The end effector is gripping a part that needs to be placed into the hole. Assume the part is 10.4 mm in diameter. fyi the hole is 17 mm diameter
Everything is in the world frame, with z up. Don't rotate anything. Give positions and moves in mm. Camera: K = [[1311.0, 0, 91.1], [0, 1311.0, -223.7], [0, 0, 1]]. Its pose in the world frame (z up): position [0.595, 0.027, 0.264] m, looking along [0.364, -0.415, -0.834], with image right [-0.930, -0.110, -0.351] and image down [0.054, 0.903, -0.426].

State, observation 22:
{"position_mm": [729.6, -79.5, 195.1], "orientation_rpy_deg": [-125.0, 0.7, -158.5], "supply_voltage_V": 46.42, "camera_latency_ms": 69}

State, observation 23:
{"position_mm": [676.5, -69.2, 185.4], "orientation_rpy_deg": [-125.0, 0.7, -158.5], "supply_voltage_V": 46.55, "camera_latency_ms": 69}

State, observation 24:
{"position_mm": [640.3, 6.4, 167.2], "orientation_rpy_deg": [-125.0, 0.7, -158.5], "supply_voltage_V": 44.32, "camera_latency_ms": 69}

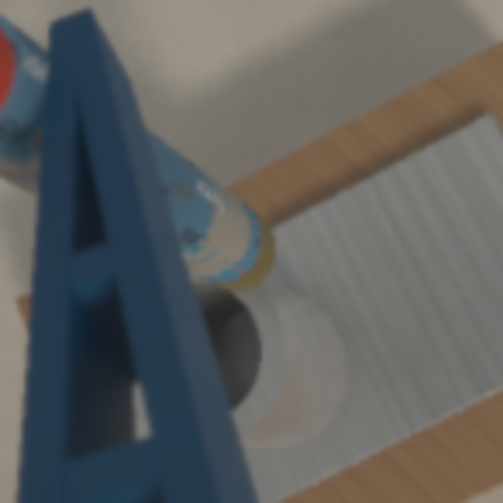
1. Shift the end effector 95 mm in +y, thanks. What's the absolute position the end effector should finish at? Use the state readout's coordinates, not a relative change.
[640.3, 101.4, 167.2]
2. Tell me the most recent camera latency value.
69 ms
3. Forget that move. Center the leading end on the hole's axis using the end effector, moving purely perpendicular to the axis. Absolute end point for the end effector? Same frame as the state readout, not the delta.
[646.7, 18.6, 167.2]
